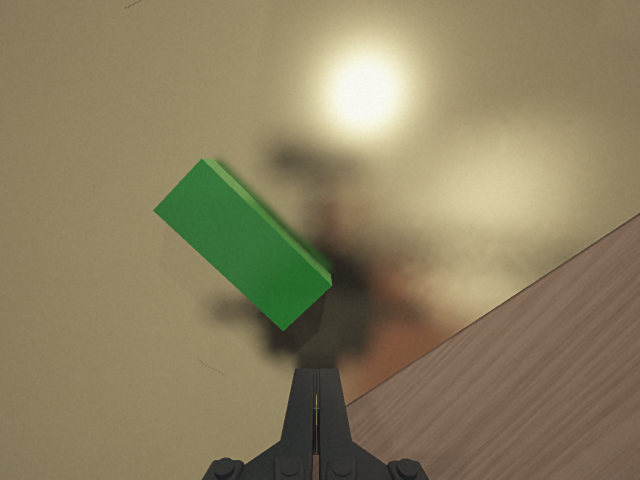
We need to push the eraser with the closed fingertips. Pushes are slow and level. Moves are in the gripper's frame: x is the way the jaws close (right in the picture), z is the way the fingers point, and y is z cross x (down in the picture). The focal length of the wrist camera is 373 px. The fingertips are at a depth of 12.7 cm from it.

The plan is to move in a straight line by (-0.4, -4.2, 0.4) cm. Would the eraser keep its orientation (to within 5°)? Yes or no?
No
